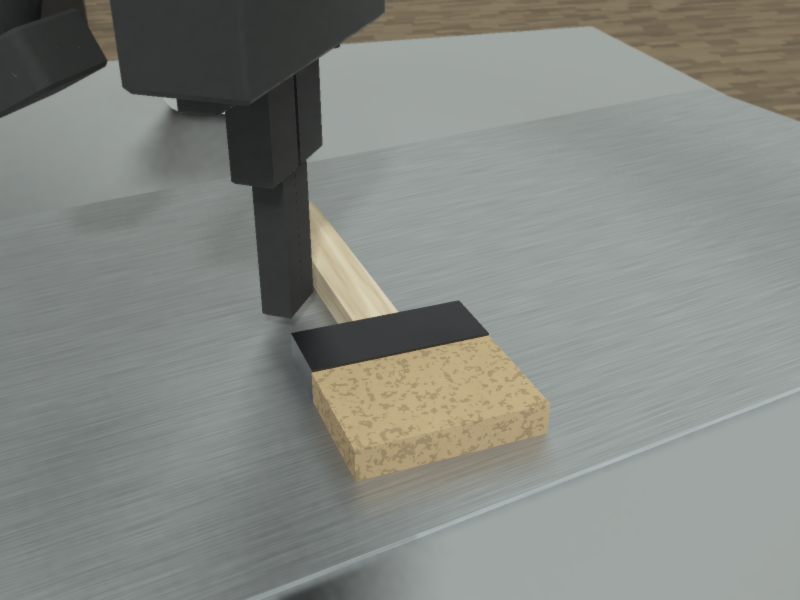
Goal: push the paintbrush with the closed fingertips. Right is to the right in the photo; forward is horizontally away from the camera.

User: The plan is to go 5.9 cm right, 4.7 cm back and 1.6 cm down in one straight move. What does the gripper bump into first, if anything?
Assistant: The paintbrush
